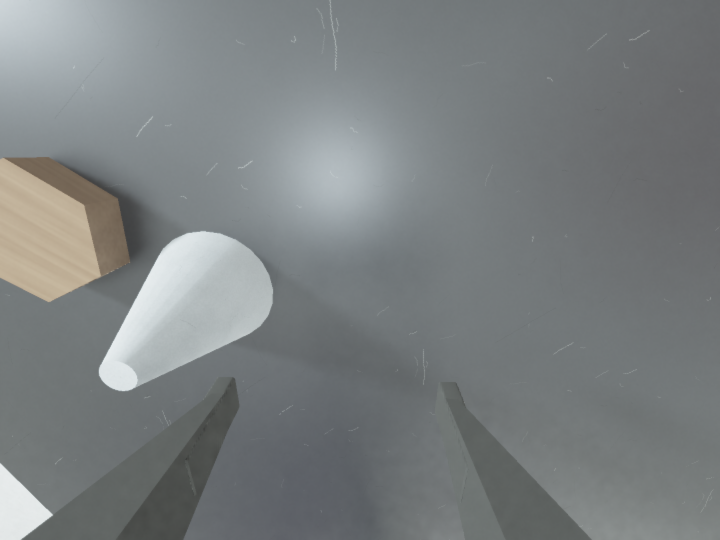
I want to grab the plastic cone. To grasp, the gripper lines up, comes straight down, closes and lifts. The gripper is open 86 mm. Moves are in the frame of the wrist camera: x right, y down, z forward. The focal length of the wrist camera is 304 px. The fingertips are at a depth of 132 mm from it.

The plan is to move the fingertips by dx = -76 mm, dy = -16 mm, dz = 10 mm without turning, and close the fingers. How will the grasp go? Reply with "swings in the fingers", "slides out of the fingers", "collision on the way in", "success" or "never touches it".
success

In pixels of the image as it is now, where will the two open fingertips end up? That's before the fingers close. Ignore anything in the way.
(84, 349) and (267, 353)
